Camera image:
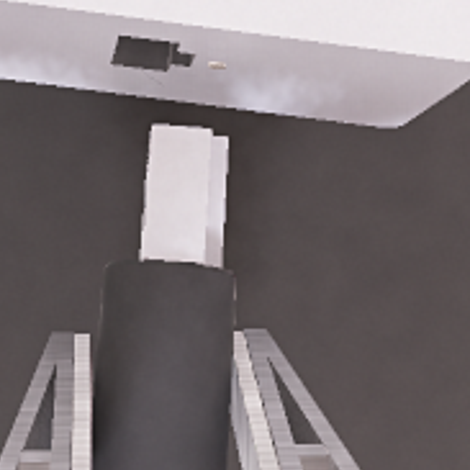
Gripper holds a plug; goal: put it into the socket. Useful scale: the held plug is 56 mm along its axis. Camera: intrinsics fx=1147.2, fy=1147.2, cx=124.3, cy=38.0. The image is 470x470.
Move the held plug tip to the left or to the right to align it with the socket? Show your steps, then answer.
Tip at (178, 137), socket at (144, 54)
Gap along the axis ≈ 8.4 mm
Pushed straight in, it lands at (185, 67)
Its miss has a component of 42.1 px to the right
Scale that way ≈ 8.65 px/mm
Offset = 42.1 / 8.65 = 4.9 mm
Final answer: left

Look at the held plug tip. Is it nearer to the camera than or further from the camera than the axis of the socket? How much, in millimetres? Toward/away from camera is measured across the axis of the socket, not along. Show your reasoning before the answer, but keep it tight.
Tip at (178, 137), socket at (144, 54)
Gap along the axis ≈ 8.4 mm
Pushed straight in, it lands at (185, 67)
Its miss has a component of 9.2 px further from the camera
Scale that way ≈ 2.47 px/mm
Offset = 9.2 / 2.47 = 3.7 mm
Final answer: further, 3.7 mm

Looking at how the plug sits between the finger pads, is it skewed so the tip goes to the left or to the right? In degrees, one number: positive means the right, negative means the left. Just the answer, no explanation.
6

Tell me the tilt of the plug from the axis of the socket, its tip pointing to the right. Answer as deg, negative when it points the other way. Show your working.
Tip at (178, 137)
30 mm back along its center line: (160, 410)
If it were straight, that would be at (152, 409)
The difference has a component of 8.1 px to the right
At about 9.35 px/mm, that's 8.1 / 9.35 = 0.9 mm
Its tail end leans asin(0.9 / 30) = 2° that way, so its tip points to the left
Final answer: -2

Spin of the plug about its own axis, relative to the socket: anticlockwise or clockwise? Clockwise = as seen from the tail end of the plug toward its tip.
anticlockwise
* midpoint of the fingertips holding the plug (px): (159, 364)
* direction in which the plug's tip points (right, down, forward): [0.08, -0.95, 0.30]
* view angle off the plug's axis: 77°
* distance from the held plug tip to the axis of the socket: 6.1 mm
